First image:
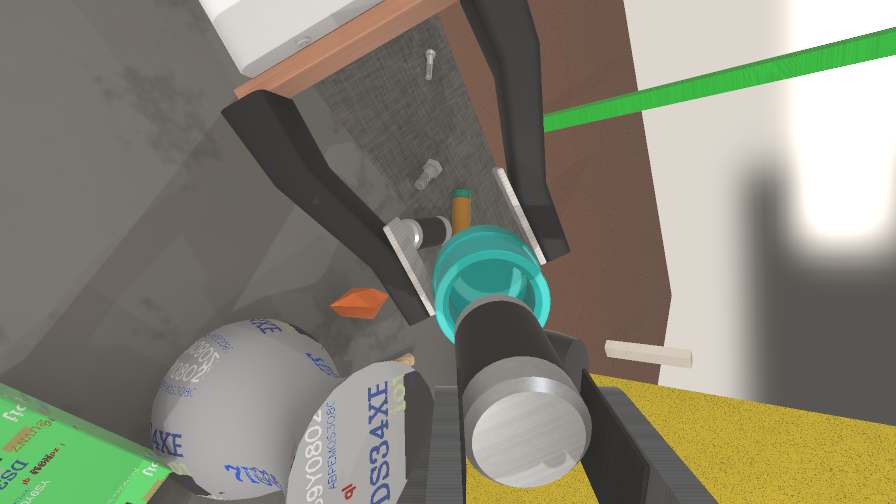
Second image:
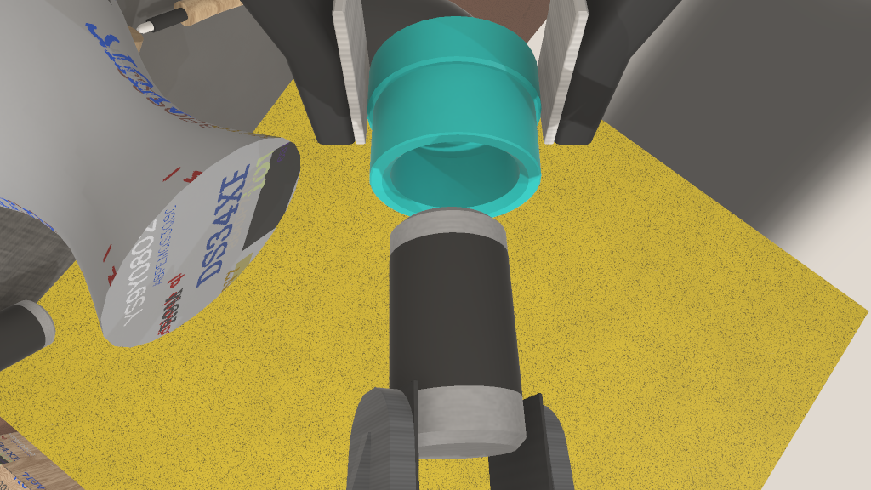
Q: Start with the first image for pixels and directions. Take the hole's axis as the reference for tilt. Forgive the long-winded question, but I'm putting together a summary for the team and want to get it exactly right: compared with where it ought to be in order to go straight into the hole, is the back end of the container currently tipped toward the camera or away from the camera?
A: Toward
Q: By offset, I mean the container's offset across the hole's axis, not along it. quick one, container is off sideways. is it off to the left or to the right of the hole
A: to the left
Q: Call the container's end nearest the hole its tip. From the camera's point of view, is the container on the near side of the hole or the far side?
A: The far side.
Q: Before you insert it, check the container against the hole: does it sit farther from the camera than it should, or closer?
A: Farther
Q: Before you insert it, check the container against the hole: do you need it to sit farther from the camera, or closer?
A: Closer
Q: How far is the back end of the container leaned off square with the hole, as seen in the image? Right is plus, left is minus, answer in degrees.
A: 2°
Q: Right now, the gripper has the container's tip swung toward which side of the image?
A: Left
